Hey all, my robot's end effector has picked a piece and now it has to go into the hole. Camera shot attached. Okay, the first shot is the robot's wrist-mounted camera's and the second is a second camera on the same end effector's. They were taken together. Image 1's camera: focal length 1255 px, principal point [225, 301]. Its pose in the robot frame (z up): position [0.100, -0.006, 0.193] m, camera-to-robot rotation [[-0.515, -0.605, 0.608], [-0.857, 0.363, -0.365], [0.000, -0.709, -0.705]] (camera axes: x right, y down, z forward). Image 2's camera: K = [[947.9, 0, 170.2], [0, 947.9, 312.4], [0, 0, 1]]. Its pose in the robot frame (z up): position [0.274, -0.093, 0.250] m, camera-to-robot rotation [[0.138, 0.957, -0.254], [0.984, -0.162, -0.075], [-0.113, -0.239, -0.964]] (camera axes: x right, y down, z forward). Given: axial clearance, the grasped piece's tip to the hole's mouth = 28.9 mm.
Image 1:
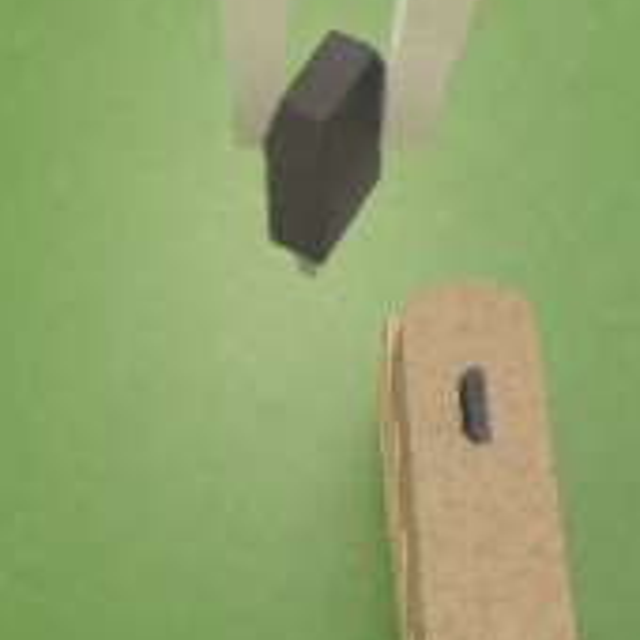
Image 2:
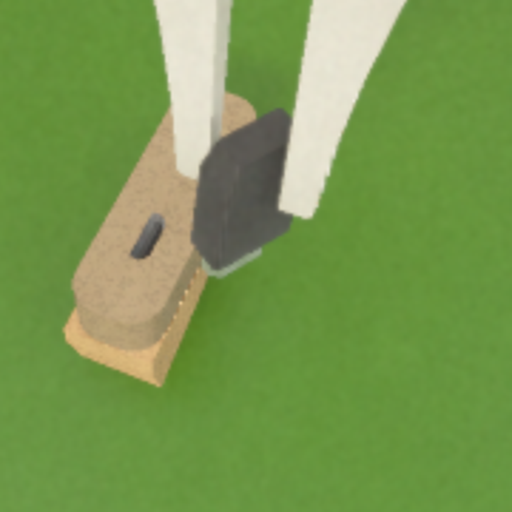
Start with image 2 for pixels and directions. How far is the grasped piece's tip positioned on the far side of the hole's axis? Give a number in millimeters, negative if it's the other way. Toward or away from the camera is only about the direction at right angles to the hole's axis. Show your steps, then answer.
Image 2: tip at [234, 258], hole at [149, 237]
Image 1: tip at [324, 240], hole at [473, 405]
Let g be the gap along the axis, d the offset away from image 2's camera, and s the offset to the right in image 2
s ≈ 19.1 mm
In image 2 it looks -5.0 mm out along the axis: 0.55 g + 0.83 d - 0.06 s = -5.0
In image 1 it looks 14.6 mm out along the axis: 0.45 g - 0.6 d - 0.66 s = 14.6
Solving: g = 28.8 mm, d = -23.7 mm
=> -23.7
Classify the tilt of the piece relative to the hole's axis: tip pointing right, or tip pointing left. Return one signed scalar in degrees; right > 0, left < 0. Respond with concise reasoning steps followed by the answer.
Tip at [234, 258]
30 mm back along its center line: [253, 171]
If it were straight, that would be at [244, 168]
The difference has a component of 8.7 px right
At about 5.66 px/mm, that's 8.7 / 5.66 = 1.5 mm
Its tail end leans asin(1.5 / 30) = 3° that way, so its tip points left
=> -3
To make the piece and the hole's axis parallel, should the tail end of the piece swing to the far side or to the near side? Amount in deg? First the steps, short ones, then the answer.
Tip at [234, 258]
30 mm back along its center line: [253, 171]
If it were straight, that would be at [244, 168]
The difference has a component of 2.8 px to the near side
At about 4.53 px/mm, that's 2.8 / 4.53 = 0.6 mm
Its tail end leans asin(0.6 / 30) = 1° that way, so its tip points to the far side
=> 1° to the far side
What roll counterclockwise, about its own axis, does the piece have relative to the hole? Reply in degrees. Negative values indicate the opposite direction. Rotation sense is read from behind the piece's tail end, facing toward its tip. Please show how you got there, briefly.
Across its tip, its midline runs from [228, 250] to [241, 266]
Matched to the hole, that would run from [224, 254] to [244, 262]
So it's rolled about 32° clockwise
=> -32
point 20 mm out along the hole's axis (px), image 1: [496, 352]
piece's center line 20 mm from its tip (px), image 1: [326, 165]
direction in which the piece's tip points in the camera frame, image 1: [0.06, 0.48, 0.87]
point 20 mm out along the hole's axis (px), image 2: [147, 187]
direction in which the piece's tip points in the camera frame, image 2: [-0.05, 0.46, 0.89]
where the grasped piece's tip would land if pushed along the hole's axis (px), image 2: [227, 325]
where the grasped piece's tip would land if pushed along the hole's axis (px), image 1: [312, 327]
